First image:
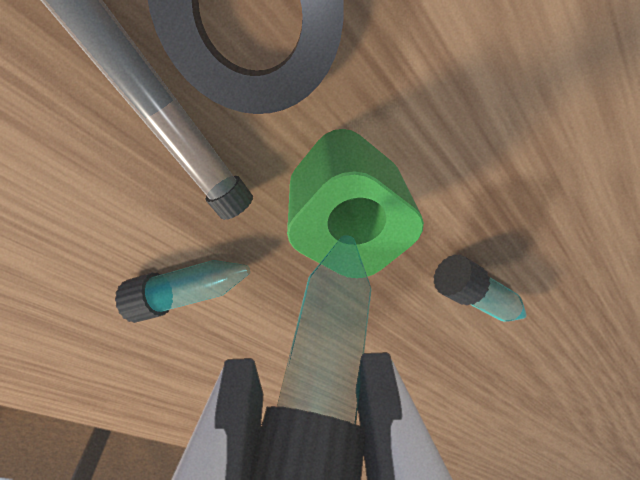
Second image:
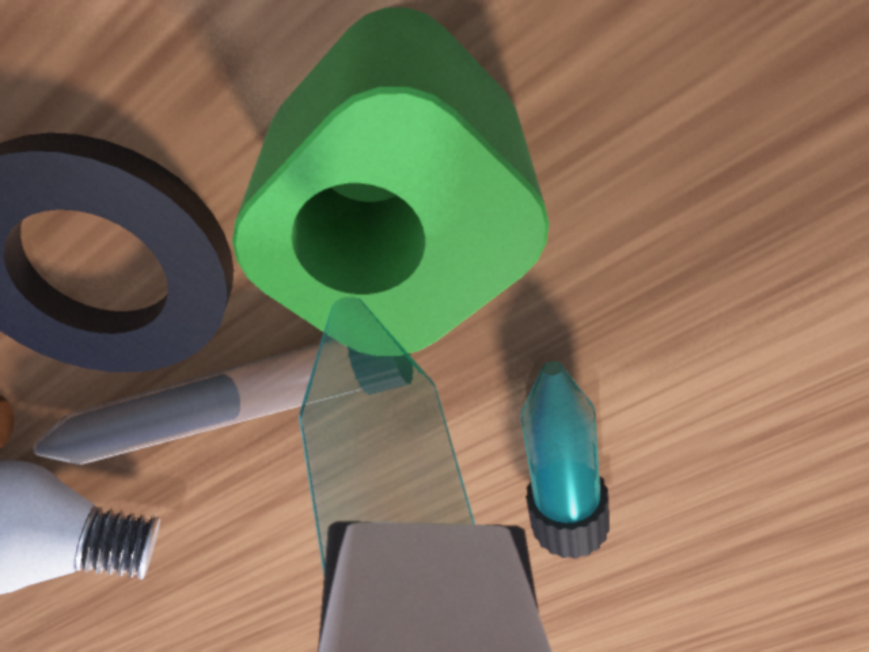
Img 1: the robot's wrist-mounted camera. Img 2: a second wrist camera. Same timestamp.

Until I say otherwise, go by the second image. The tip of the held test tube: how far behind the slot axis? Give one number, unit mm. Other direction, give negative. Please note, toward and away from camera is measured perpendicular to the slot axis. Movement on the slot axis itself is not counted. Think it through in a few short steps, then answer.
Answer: The second image: tip at (347, 306), slot at (358, 242)
The first image: tip at (347, 239), slot at (356, 222)
Let g be the gap along the axis, d the offset away from the second image's camera, and s the offset to the right in the second image
s ≈ -0.7 mm
In the second image it looks 8.9 mm out along the axis: 0.56 g + 0.83 d + 0.01 s = 8.9
In the first image it looks 4.5 mm out along the axis: 0.62 g - 0.23 d + 0.75 s = 4.5
Solving: g = 9.7 mm, d = 4.2 mm
=> 4.2
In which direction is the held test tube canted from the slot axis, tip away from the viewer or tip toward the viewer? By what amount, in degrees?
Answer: toward, 14°
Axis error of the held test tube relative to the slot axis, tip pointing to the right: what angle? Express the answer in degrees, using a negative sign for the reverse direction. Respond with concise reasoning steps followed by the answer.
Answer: Tip at (347, 306)
20 mm back along its center line: (375, 435)
If it were straight, that would be at (335, 415)
The difference has a component of 42.8 px to the right
At about 8.4 px/mm, that's 42.8 / 8.4 = 5.1 mm
Its tail end leans asin(5.1 / 20) = 15° that way, so its tip points to the left
=> -15
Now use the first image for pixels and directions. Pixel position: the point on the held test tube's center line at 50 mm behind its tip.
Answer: (314, 426)
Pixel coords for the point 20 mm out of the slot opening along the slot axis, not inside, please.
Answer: (366, 265)
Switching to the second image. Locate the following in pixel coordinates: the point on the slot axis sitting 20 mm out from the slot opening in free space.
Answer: (350, 333)
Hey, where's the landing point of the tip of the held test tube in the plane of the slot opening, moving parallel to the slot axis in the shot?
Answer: (351, 265)
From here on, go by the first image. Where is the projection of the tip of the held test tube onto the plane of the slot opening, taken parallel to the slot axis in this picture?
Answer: (344, 220)
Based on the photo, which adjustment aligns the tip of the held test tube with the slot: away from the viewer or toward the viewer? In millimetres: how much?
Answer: away, 1.8 mm
